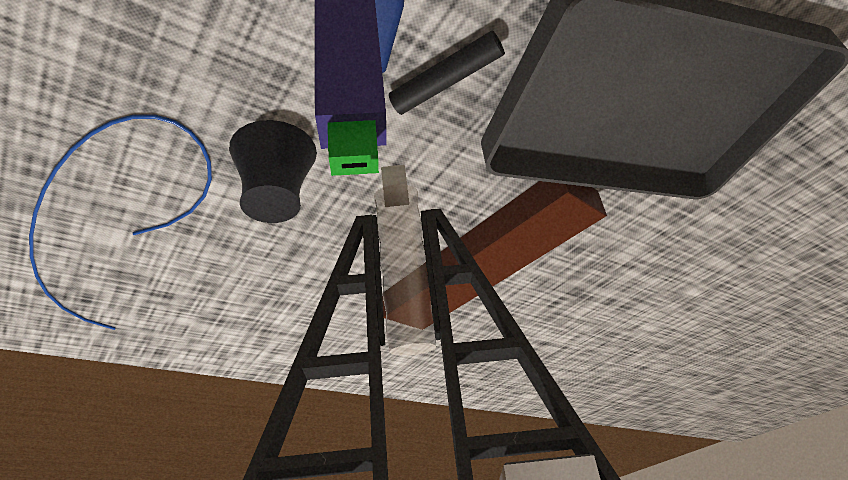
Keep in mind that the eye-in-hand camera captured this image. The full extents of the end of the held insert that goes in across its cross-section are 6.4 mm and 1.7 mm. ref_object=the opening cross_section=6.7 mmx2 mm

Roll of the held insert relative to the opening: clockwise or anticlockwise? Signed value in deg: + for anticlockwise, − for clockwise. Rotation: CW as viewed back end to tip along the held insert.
3
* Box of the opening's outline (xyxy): [341, 162, 367, 168]
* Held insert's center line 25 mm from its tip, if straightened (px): (400, 249)
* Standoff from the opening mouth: 0.2 mm

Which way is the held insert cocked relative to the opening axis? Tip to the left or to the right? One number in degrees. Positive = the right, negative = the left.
-1

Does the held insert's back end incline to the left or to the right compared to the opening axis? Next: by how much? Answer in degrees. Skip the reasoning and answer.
Right, 1 degree
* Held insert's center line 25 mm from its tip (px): (402, 249)

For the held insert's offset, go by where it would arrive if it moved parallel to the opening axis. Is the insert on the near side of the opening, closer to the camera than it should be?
No
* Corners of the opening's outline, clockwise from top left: (341, 163), (366, 162), (367, 167), (341, 168)
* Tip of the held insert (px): (393, 167)

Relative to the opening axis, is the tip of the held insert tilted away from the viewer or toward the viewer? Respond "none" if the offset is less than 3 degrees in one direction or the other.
none

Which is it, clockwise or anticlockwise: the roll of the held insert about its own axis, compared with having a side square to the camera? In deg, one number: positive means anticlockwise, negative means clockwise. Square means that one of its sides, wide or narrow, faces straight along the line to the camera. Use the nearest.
-1
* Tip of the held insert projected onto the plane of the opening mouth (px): (392, 166)
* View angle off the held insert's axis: 55 degrees
